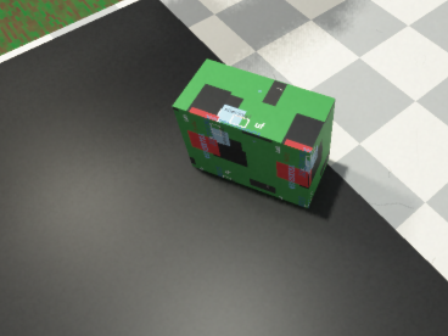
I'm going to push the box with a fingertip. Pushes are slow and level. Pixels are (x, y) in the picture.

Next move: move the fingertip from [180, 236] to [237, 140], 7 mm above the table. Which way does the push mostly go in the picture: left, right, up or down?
up

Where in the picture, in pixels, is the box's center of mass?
[258, 134]

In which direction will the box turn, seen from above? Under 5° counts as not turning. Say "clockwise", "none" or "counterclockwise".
clockwise
